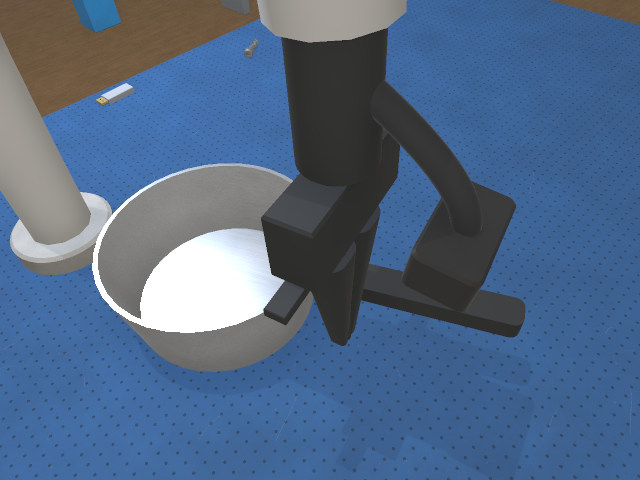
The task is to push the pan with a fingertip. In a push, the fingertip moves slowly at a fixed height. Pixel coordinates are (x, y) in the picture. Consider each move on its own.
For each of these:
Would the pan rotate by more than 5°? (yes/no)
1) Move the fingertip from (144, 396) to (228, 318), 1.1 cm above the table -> yes
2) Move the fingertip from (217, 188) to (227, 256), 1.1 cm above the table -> no
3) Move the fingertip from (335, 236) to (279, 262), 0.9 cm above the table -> no
